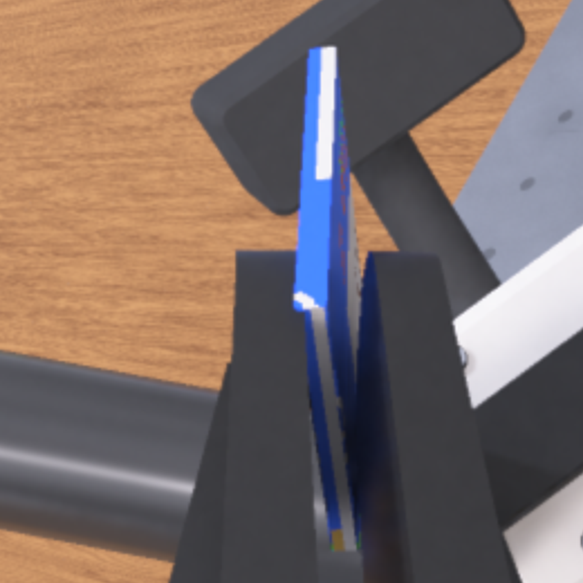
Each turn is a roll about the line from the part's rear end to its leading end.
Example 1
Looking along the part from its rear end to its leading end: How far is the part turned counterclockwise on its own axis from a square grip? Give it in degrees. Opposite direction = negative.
9
